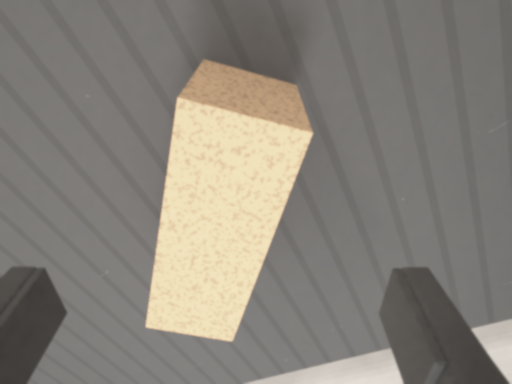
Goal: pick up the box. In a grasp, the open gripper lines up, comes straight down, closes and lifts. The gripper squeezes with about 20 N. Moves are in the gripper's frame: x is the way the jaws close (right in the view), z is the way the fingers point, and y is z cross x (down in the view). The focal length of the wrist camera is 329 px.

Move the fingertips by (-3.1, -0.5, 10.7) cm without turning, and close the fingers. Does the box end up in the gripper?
No.
